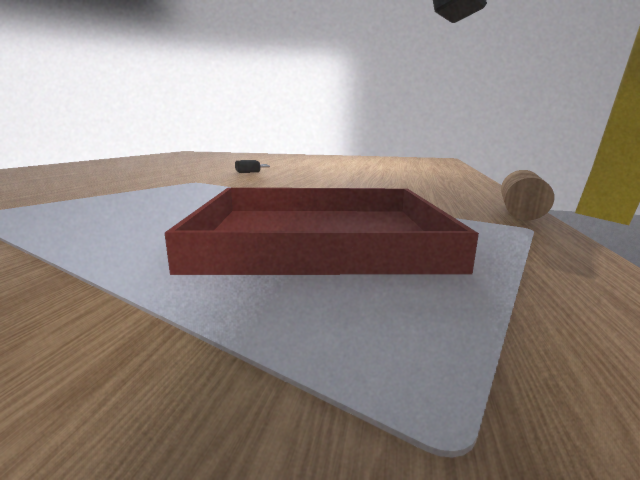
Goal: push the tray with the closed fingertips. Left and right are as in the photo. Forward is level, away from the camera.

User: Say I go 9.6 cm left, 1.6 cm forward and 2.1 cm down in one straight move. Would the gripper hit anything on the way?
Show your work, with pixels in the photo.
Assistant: Path of the gripper's tip: (601, 217) to (403, 244)
Height above the table: 3.7 cm to 1.6 cm
After 5.9 cm, a finger hits the tray at (478, 233).
Answer: Yes.
